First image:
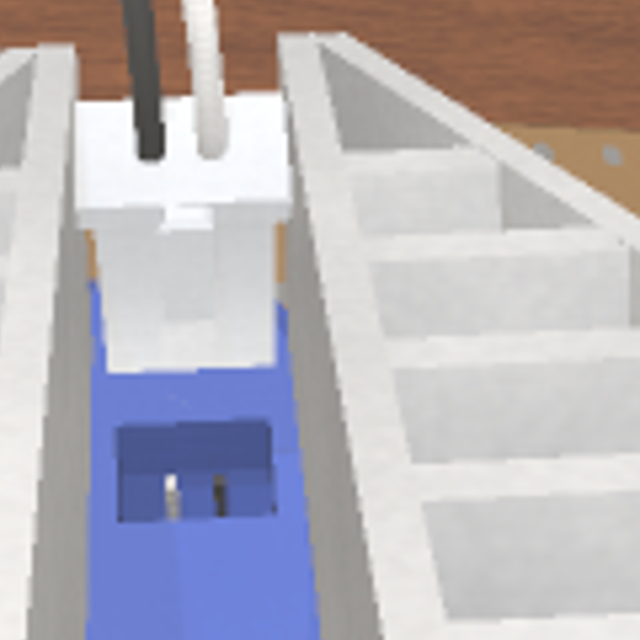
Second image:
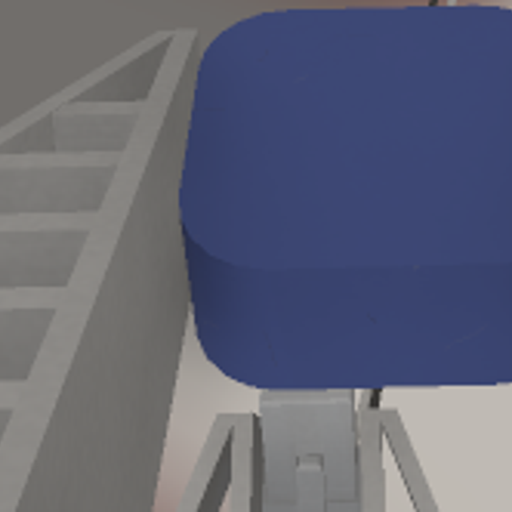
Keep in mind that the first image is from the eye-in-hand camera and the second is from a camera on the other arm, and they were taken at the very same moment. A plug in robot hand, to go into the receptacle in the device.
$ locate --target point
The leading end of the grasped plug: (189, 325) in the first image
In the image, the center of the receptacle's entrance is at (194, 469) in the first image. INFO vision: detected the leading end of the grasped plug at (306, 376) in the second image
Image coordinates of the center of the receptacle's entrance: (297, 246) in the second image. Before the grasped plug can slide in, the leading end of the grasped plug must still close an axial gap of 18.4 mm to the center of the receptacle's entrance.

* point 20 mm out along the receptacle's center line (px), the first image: (187, 310)
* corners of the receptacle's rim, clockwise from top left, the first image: (115, 425), (270, 418), (276, 515), (117, 523)
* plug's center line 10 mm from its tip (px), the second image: (311, 439)
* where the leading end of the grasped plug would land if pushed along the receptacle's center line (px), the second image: (297, 247)
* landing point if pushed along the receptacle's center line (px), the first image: (196, 470)

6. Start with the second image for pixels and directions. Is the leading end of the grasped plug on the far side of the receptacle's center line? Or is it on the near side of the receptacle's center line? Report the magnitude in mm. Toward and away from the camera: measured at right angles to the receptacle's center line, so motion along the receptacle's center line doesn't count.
0 mm

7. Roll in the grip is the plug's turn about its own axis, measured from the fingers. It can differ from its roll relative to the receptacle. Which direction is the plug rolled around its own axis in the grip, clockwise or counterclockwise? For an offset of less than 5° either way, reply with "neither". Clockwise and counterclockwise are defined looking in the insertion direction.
neither

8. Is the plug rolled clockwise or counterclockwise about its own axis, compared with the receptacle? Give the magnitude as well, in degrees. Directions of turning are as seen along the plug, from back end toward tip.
0°
